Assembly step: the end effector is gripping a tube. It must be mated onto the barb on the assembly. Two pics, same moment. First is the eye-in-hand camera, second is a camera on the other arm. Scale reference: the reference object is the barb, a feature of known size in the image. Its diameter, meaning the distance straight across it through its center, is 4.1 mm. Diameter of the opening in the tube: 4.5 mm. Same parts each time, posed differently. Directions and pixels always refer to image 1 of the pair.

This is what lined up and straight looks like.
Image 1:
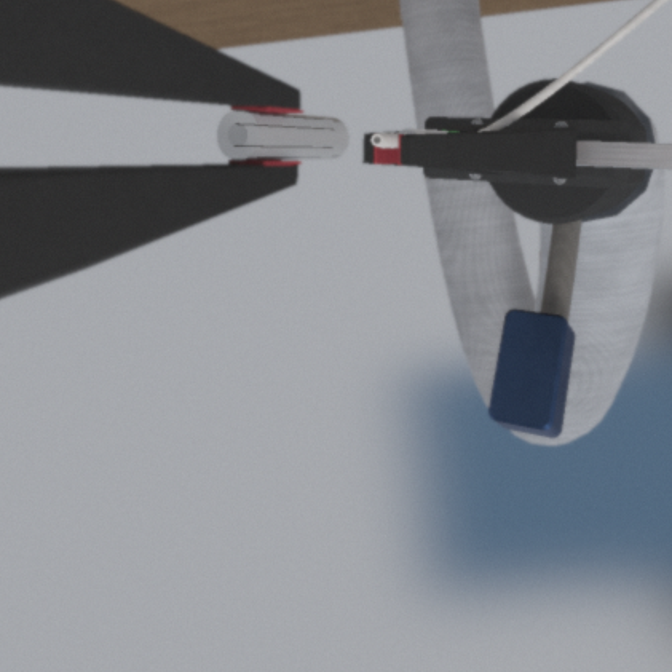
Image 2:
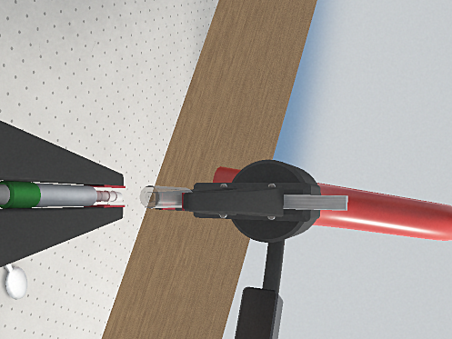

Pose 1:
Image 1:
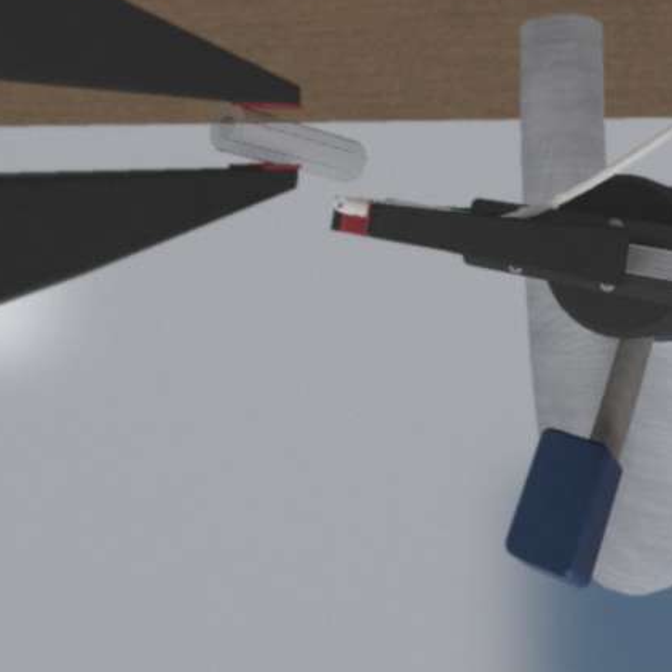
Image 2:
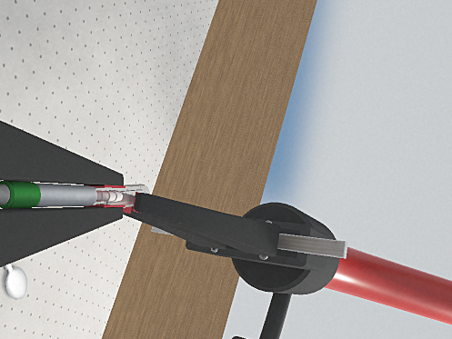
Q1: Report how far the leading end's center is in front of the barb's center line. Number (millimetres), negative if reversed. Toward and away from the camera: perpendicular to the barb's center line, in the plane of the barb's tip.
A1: 1
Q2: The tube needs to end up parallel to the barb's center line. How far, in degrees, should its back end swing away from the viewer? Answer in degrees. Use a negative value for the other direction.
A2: -3
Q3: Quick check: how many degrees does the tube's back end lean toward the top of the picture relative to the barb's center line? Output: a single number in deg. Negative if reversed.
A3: 2
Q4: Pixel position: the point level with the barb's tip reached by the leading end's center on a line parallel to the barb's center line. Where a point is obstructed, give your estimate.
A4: (351, 161)
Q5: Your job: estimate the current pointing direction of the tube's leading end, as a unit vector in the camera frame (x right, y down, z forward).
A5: [0.60, 0.19, 0.77]
